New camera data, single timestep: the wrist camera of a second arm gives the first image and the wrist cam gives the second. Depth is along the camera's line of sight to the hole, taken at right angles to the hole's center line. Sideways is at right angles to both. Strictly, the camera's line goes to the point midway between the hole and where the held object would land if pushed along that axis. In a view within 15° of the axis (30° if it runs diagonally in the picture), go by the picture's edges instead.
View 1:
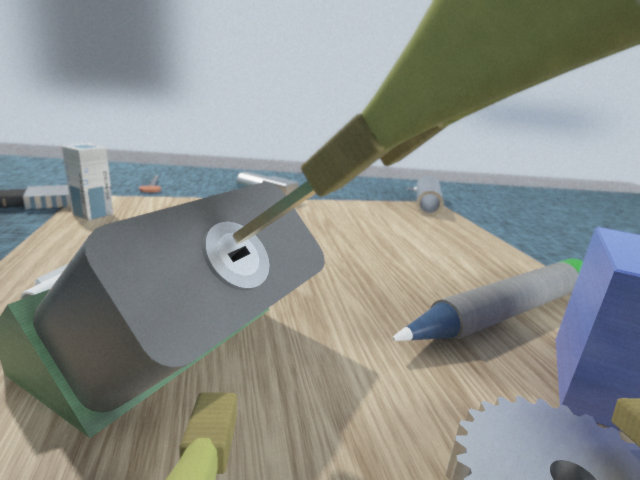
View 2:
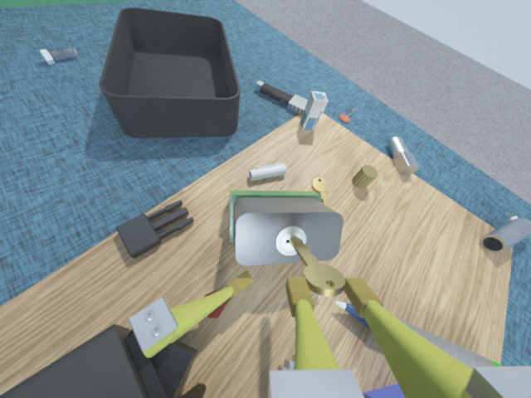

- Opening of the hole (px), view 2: (291, 241)
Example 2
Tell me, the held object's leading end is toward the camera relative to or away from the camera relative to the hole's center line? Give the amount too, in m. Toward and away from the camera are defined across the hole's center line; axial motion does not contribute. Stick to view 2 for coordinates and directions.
Toward, 0.003 m
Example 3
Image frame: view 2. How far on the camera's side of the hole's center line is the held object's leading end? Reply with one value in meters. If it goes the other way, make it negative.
0.003
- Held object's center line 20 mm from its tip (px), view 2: (305, 254)
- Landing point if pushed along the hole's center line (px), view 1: (233, 243)
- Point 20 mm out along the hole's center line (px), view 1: (283, 217)
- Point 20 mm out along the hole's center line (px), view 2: (302, 256)
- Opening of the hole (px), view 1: (239, 253)
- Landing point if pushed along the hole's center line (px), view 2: (292, 236)
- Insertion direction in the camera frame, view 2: [-0.20, -0.24, 0.95]
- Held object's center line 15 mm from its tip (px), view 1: (273, 214)
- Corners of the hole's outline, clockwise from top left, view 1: (227, 253), (245, 245), (250, 253), (232, 262)
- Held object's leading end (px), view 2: (293, 237)
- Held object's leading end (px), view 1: (237, 239)
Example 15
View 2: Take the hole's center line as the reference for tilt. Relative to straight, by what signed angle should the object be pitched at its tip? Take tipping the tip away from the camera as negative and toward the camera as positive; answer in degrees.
-4.6°
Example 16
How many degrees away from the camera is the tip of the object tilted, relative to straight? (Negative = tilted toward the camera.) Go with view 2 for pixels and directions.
-4.6°
